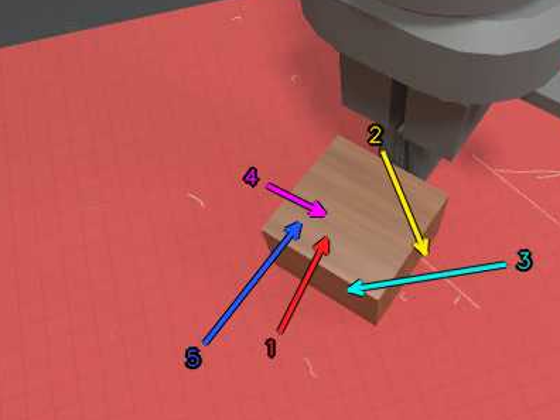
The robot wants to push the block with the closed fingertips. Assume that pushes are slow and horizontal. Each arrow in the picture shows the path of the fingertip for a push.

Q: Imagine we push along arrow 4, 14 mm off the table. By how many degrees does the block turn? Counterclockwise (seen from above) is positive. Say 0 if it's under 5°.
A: 0
